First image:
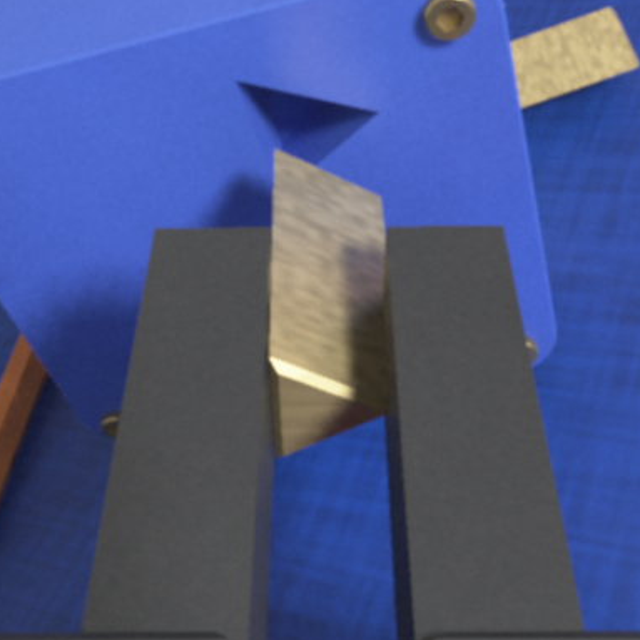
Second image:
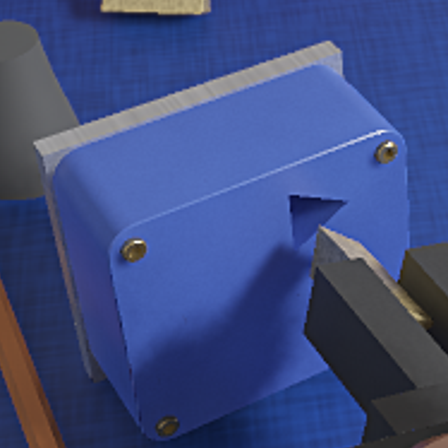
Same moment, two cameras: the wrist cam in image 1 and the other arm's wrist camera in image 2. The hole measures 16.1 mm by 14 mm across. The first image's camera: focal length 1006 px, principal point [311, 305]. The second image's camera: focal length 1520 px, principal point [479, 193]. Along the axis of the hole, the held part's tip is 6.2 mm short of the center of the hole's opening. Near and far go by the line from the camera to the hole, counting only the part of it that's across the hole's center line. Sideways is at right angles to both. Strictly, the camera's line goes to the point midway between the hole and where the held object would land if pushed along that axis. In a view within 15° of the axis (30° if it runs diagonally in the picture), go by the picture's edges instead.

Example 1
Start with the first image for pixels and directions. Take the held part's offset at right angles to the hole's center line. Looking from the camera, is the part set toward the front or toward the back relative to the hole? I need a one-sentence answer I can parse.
It is set toward the back.

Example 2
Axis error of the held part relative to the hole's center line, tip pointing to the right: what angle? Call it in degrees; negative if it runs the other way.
-1

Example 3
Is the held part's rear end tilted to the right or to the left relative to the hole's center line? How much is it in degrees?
1° right

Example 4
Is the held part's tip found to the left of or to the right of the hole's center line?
Right

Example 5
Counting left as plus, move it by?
2 mm

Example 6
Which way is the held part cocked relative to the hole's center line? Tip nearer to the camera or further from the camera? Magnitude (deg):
2° further

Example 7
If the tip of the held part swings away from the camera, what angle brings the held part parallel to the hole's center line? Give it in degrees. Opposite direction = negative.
-2

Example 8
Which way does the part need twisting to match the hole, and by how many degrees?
Counterclockwise, 15°
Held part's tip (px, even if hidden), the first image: [311, 194]
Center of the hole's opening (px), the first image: [298, 131]
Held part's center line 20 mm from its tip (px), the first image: [314, 319]
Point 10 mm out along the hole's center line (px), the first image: [297, 186]
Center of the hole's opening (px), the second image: [310, 216]
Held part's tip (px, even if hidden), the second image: [327, 246]
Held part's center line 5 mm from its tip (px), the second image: [339, 259]
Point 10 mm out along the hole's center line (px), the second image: [333, 242]
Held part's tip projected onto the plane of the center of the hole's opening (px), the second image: [313, 230]
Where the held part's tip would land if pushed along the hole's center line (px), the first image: [311, 160]
